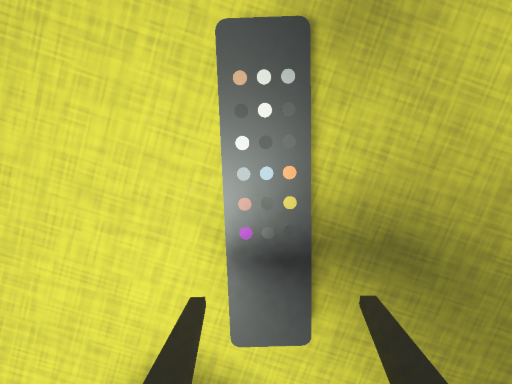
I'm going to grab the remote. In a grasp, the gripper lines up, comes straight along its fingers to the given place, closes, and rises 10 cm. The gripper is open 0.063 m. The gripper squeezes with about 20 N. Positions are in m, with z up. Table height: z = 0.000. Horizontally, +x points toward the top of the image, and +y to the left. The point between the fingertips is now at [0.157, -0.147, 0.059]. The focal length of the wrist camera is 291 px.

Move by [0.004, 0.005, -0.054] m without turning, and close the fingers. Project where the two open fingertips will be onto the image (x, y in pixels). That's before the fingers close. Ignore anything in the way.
[213, 247] and [319, 246]

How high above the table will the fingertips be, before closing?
0.005 m

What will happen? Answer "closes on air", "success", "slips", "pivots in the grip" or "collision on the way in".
success

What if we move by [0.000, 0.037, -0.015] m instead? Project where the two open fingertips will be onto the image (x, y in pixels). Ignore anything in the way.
[130, 283] and [267, 282]

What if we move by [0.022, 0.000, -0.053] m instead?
[220, 217] and [329, 216]

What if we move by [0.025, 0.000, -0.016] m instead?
[210, 231] and [350, 230]

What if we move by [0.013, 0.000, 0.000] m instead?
[204, 270] and [361, 268]
